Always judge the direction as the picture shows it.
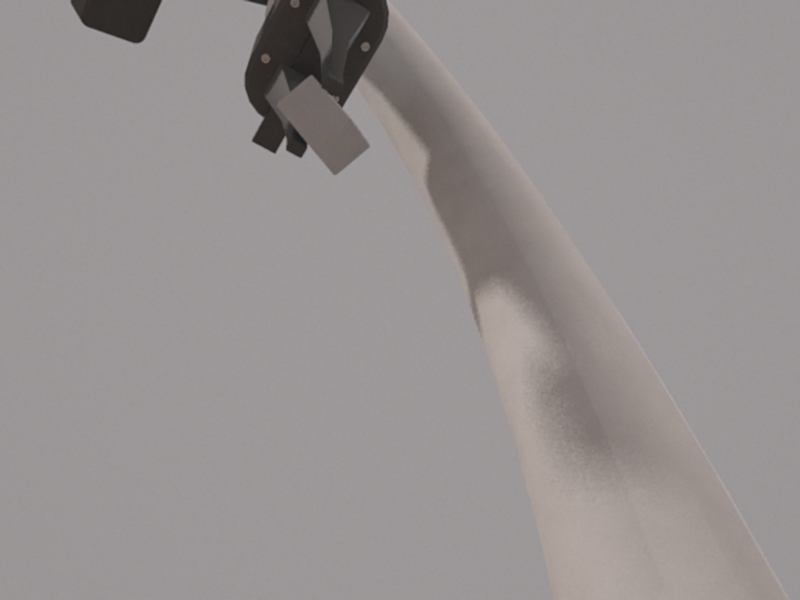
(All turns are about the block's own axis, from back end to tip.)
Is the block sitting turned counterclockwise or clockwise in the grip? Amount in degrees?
clockwise, 26°
